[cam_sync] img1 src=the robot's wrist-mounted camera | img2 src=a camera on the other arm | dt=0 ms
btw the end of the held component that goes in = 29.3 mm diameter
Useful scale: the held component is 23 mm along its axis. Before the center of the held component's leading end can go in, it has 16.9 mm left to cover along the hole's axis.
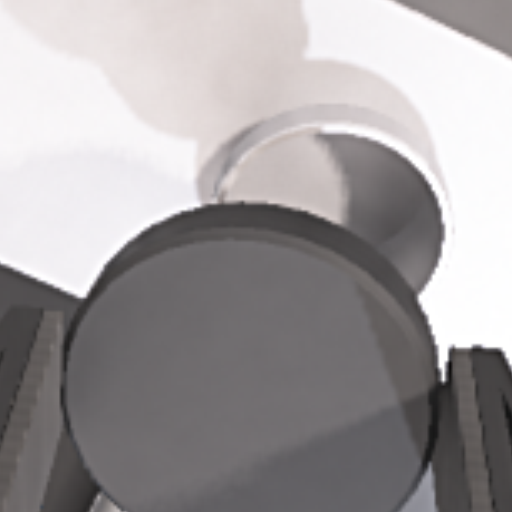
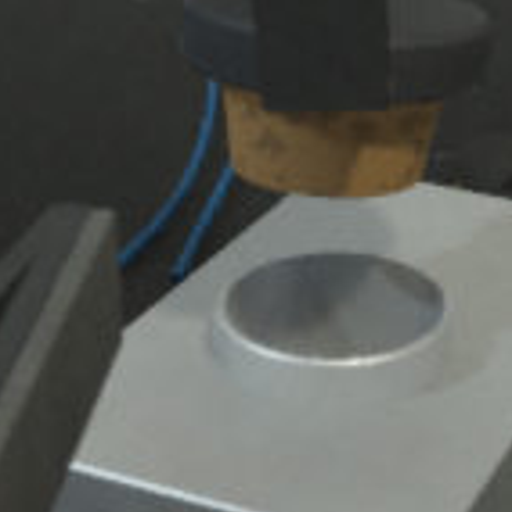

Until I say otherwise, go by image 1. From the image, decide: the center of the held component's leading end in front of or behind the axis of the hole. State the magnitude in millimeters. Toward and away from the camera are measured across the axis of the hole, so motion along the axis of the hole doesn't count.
behind, 2 mm
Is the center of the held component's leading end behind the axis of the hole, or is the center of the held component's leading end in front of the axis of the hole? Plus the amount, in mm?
behind, 2 mm
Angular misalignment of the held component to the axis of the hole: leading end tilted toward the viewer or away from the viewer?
away
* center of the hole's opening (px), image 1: (331, 236)
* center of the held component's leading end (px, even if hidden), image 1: (273, 310)
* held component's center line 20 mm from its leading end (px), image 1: (248, 393)
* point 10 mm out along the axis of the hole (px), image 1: (331, 272)
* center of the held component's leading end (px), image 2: (326, 167)
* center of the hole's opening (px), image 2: (335, 301)
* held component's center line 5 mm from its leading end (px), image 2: (329, 132)
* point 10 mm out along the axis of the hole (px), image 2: (337, 235)
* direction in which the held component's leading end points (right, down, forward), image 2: [-0.10, 0.97, 0.23]
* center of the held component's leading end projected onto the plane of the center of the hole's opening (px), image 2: (324, 278)
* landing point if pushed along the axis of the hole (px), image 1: (277, 245)
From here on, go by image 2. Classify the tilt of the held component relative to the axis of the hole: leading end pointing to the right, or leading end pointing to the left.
left
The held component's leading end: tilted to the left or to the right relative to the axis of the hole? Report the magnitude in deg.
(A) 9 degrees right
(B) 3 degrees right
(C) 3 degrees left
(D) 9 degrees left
C
